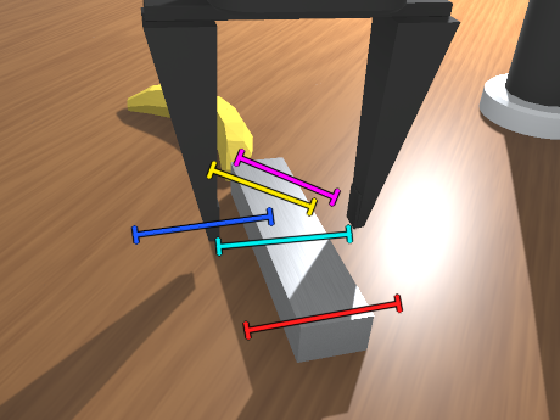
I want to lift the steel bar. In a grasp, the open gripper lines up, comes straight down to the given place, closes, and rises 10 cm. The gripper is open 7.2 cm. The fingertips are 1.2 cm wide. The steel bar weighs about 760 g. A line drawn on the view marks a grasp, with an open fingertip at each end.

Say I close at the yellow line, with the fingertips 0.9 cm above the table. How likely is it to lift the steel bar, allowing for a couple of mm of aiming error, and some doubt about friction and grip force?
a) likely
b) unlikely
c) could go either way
b
